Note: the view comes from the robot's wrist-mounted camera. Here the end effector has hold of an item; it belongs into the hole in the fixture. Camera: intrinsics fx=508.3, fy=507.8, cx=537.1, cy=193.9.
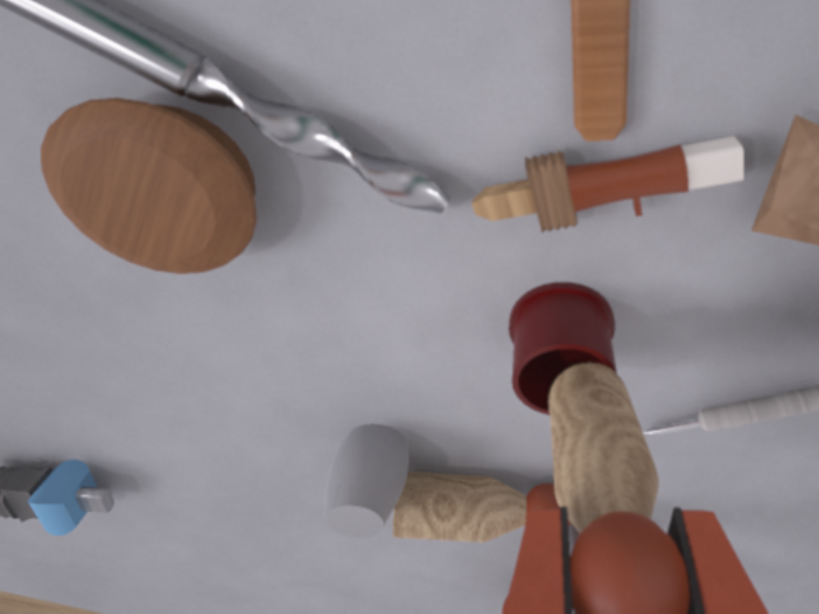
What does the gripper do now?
Swing the item's rear end 2.8 degrees left and 22.8 degrees to the far side, pivoting on its leading end. Move the item 6 mm left and 3 mm to the near side. Then push it straight in.

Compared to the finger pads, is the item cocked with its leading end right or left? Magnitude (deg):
Left, 0.6 degrees
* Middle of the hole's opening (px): (564, 382)
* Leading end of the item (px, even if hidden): (588, 400)
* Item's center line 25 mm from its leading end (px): (600, 457)
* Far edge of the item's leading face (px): (592, 435)
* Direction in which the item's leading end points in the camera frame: [-0.01, -0.12, 0.99]
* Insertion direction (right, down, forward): [0.00, -0.50, 0.87]
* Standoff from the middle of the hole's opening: 4 mm
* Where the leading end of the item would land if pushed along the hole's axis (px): (587, 387)
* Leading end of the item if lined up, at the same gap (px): (565, 394)
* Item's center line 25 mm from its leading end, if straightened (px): (597, 490)
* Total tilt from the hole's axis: 22.9 degrees
